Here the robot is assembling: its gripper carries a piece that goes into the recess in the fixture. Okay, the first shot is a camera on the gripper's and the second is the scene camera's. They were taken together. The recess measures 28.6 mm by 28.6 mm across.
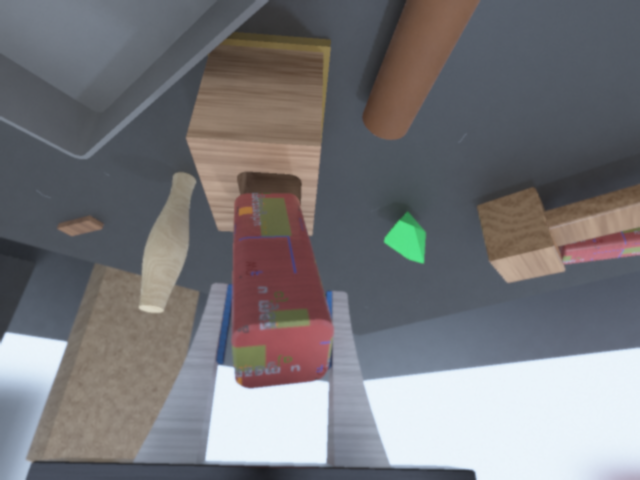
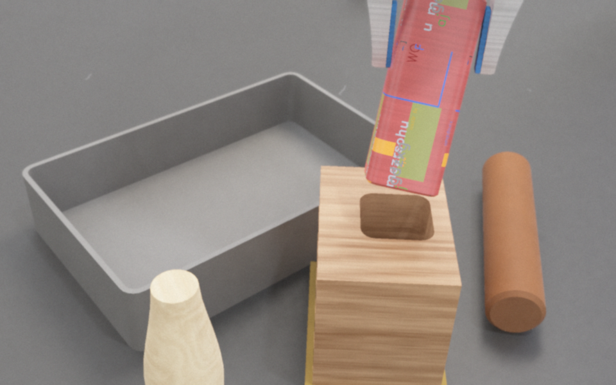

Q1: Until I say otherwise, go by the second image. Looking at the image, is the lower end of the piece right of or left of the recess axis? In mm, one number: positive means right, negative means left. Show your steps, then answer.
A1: Leading end at (399, 184), recess at (396, 215)
Gap along the axis ≈ 15.3 mm
Pushed straight in, it lands at (395, 215)
Its miss has a component of 0.4 px left
Scale that way ≈ 2.54 px/mm
Offset = 0.4 / 2.54 = 0.2 mm
So: -0.2
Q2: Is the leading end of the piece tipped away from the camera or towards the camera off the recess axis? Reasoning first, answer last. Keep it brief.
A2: If it were straight, the piece would be seen about 54° from end-on
It's seen about 81° from end-on
Its back end leans 81 - 54 = 27° away from the camera, so its leading end points towards the camera
So: Towards
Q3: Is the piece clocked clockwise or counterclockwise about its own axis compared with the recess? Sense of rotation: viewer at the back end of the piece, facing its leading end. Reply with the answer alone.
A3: Clockwise
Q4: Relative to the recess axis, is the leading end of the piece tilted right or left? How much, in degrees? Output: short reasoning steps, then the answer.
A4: Leading end at (399, 184)
50 mm back along its center line: (431, 55)
If it were straight, that would be at (413, 68)
The difference has a component of 16.0 px right
At about 2.81 px/mm, that's 16.0 / 2.81 = 5.7 mm
Its back end leans asin(5.7 / 50) = 7° that way, so its leading end points left
So: Left, 7°
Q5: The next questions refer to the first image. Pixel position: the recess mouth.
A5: (270, 192)
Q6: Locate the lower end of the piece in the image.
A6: (267, 220)
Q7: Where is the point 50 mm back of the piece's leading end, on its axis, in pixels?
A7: (276, 300)
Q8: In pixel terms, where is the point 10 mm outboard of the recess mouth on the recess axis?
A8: (268, 210)
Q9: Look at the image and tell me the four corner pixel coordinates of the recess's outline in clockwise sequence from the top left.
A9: (234, 170), (302, 174), (300, 211), (242, 208)
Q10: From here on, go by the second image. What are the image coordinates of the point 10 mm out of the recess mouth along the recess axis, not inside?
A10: (398, 195)
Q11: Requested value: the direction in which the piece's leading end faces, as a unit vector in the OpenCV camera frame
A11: [-0.21, 0.96, 0.20]
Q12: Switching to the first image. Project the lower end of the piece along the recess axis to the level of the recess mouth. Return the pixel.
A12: (270, 192)
